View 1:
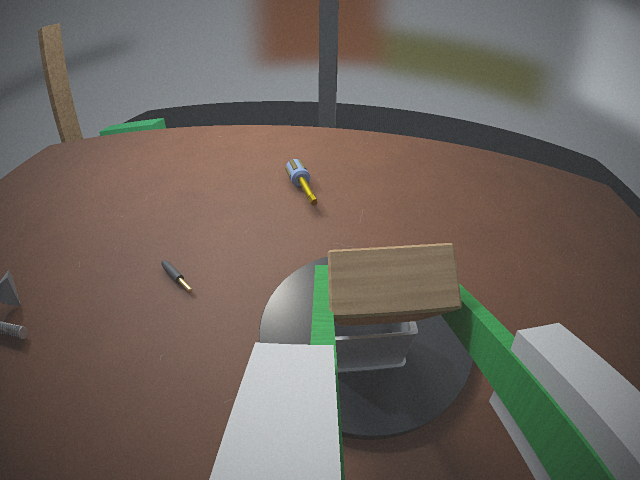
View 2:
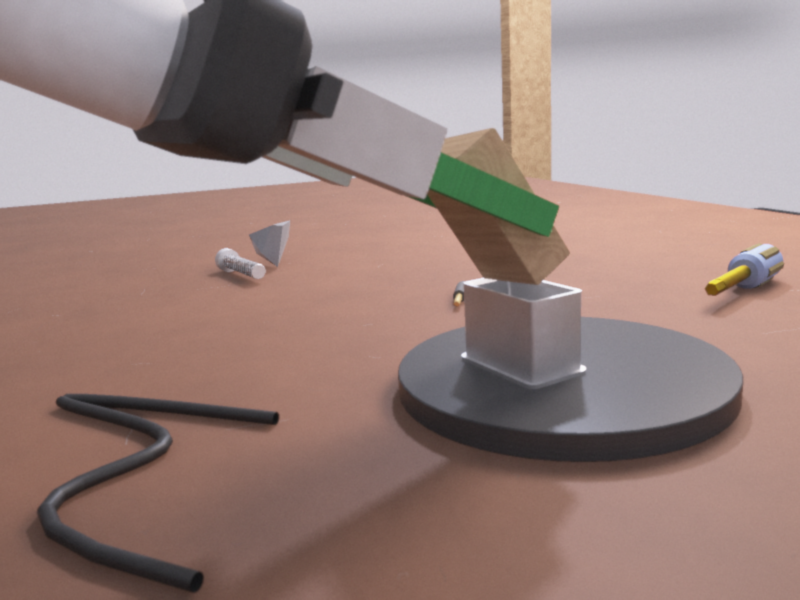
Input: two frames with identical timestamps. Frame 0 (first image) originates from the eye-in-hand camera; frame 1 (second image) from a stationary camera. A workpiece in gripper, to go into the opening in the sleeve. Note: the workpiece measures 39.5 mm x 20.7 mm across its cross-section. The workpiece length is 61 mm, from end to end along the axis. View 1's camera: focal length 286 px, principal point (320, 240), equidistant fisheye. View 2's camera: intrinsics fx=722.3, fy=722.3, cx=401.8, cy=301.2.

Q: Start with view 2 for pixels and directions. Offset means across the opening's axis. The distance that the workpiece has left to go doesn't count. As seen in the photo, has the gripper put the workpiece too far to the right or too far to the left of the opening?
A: It has put it too far to the right.

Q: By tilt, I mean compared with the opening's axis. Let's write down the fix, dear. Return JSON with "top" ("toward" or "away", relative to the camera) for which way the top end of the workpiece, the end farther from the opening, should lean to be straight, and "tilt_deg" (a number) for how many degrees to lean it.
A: {"top": "away", "tilt_deg": 15}

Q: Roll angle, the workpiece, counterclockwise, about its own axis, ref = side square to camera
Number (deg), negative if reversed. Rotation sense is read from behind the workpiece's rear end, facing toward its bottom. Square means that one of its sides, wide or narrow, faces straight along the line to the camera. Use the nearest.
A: +28

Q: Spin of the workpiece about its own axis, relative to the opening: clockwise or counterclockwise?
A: clockwise

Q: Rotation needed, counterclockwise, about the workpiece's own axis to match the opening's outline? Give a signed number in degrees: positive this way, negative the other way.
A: +3

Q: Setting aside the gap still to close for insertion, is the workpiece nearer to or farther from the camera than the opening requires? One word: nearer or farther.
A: nearer

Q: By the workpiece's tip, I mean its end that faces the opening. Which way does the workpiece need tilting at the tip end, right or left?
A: Left

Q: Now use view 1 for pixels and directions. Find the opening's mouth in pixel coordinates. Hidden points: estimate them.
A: (370, 315)

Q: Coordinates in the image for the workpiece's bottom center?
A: (378, 303)

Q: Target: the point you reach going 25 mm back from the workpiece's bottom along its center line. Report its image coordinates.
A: (383, 296)

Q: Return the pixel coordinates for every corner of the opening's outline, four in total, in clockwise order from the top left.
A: (329, 300), (402, 296), (412, 329), (332, 334)

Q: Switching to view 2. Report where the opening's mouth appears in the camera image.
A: (520, 286)

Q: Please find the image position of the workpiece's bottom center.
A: (525, 267)

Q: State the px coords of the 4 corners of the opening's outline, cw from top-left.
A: (471, 282), (509, 274), (572, 290), (532, 299)

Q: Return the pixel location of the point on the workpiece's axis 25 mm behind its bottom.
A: (495, 220)

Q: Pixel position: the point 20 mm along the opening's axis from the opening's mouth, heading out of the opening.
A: (519, 240)

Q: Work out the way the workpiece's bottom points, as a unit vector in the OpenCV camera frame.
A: [0.55, 0.76, 0.35]

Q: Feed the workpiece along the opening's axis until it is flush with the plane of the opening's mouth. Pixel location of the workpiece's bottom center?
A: (526, 287)

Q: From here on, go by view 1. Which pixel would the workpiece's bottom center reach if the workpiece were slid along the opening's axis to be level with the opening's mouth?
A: (375, 313)

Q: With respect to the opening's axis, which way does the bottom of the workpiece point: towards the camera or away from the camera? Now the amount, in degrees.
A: 32 degrees away

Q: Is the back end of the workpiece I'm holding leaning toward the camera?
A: Yes.
